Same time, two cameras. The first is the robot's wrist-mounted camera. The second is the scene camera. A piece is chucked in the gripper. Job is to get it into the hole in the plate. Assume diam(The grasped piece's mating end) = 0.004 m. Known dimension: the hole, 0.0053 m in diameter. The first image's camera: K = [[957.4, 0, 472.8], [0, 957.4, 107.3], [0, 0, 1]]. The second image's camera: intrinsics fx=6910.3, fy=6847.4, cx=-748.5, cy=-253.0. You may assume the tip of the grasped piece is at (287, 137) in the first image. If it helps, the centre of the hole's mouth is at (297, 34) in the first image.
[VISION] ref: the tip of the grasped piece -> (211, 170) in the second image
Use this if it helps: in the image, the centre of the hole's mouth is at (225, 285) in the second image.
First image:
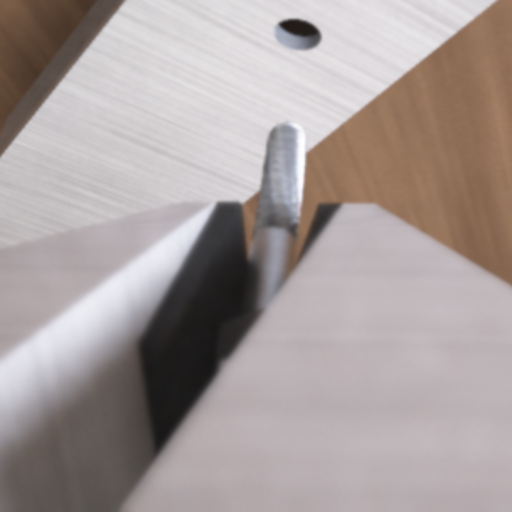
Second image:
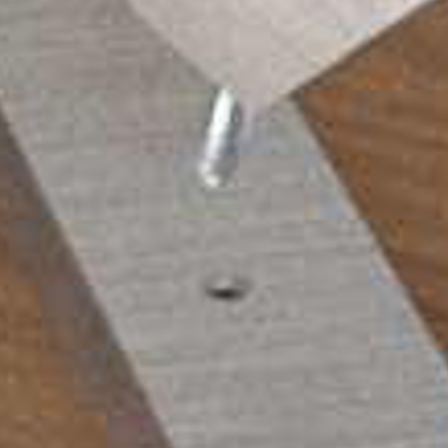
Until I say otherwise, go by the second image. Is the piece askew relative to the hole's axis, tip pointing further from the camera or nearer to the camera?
Further
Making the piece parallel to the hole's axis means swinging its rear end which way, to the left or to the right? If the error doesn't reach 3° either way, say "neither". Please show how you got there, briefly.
Tip at (211, 170)
10 mm back along its center line: (234, 102)
If it were straight, that would be at (212, 82)
The difference has a component of 22.1 px to the right
At about 10.4 px/mm, that's 22.1 / 10.4 = 2.1 mm
Its rear end leans asin(2.1 / 10) = 12° that way, so its tip points to the left
Answer: Left
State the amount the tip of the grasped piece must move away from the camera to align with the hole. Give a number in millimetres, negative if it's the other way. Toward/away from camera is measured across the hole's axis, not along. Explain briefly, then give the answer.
The second image: tip at (211, 170), hole at (225, 285)
The first image: tip at (287, 137), hole at (297, 34)
Let g be the gap along the axis, d the offset away from the second image's camera, and s the offset to the right in the second image
s ≈ -1.4 mm
In the second image it looks 11.3 mm out along the axis: 0.86 g + 0.51 d = 11.3
In the first image it looks 0.8 mm across the axis (right is positive): -0.65 d - 0.76 s = 0.8
Solving: g = 12.9 mm, d = 0.4 mm
Answer: -0.4
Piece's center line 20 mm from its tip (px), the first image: (271, 268)
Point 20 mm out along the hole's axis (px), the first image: (269, 187)
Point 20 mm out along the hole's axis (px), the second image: (226, 110)
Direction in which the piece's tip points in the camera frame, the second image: [-0.12, 0.71, 0.69]
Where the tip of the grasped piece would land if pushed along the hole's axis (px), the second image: (211, 283)
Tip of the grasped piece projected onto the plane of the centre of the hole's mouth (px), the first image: (304, 43)
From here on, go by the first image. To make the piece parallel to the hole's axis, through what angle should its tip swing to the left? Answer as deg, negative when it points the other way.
-2
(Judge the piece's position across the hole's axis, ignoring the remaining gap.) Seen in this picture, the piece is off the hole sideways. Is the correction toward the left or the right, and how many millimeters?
Toward the left, 0.8 mm
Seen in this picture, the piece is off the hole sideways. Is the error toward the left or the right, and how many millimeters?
Toward the right, 0.8 mm
